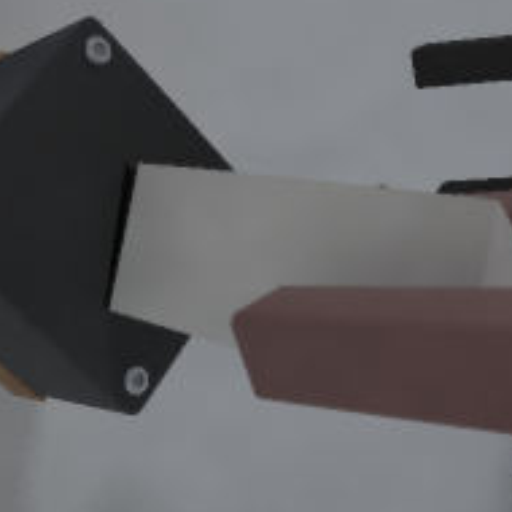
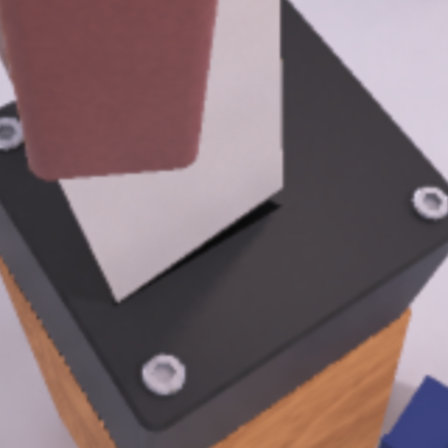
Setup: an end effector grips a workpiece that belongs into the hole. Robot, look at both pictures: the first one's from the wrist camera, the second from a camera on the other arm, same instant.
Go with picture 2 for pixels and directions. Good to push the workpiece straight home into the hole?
Not yet. Swing the workpiece's back end 9° right, pivoting on its tip. Then slide it straight in.
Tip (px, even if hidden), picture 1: (154, 242)
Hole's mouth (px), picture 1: (150, 243)
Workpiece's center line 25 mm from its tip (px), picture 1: (244, 260)
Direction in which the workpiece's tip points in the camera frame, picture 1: [-0.56, -0.17, 0.81]
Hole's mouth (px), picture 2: (169, 209)
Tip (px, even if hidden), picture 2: (170, 205)
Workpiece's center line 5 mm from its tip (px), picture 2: (165, 188)
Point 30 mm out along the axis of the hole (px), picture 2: (180, 85)
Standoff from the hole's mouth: 1.3 mm
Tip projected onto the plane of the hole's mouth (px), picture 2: (169, 210)
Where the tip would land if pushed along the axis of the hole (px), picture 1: (150, 243)
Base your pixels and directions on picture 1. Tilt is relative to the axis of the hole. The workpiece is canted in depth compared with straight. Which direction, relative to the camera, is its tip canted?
Toward the camera
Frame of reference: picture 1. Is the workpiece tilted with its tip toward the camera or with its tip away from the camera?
It's tilted 2° with its tip toward the camera.
